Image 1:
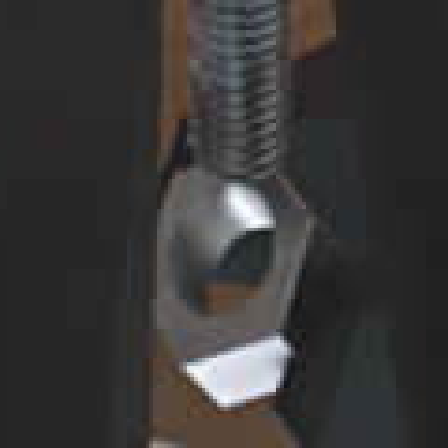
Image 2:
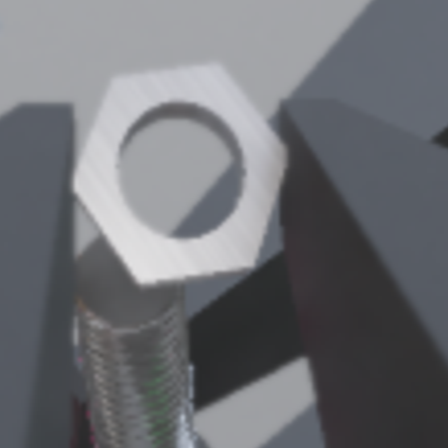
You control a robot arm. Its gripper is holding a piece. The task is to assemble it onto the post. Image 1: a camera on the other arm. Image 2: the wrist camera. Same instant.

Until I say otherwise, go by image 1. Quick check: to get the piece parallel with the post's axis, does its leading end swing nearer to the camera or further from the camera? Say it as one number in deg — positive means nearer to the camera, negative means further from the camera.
-17
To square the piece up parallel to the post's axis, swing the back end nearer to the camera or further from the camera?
nearer
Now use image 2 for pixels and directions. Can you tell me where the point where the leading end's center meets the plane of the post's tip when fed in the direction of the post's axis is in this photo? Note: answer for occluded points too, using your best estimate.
(179, 211)
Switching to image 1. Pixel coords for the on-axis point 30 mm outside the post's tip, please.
(236, 386)
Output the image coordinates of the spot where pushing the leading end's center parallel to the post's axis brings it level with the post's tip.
(222, 211)
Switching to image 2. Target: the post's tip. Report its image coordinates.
(126, 274)
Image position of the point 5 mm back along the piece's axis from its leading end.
(179, 174)
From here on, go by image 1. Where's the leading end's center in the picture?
(221, 247)
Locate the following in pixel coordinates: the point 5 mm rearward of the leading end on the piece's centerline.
(244, 273)
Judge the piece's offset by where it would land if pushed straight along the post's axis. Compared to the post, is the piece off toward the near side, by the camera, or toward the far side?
Toward the near side, 8 mm.
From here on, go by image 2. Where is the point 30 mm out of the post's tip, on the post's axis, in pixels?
(98, 29)
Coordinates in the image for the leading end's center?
(177, 182)
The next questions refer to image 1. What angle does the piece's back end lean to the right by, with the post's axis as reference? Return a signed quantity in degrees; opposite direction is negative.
25
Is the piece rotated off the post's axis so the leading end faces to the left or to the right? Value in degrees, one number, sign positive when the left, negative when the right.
25
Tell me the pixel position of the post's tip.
(238, 142)
